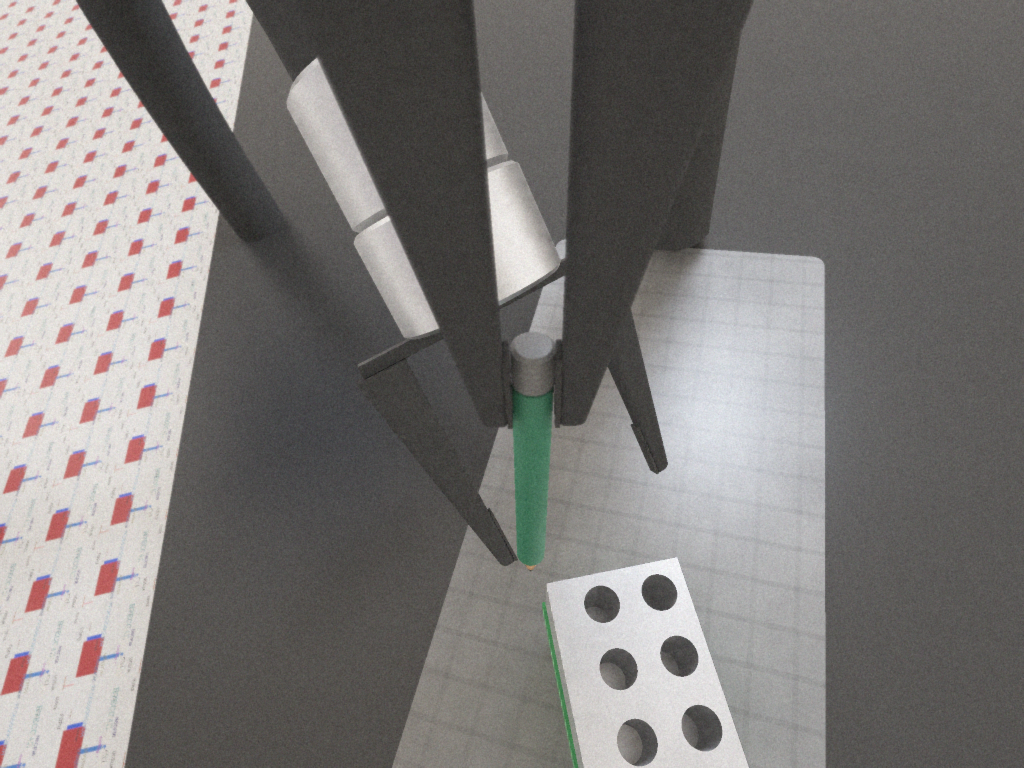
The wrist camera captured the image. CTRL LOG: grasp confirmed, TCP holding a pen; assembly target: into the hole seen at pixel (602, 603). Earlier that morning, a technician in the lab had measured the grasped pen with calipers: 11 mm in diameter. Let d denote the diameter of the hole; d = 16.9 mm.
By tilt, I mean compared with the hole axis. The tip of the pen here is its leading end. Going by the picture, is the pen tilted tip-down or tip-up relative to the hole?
tip-down
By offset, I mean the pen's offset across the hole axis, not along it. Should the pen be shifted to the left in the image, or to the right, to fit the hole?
It should be shifted to the right.
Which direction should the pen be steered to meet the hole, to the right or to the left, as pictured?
It should be steered to the right.
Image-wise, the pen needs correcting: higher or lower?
Lower
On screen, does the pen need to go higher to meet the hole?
No
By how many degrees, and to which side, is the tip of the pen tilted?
2° to the left
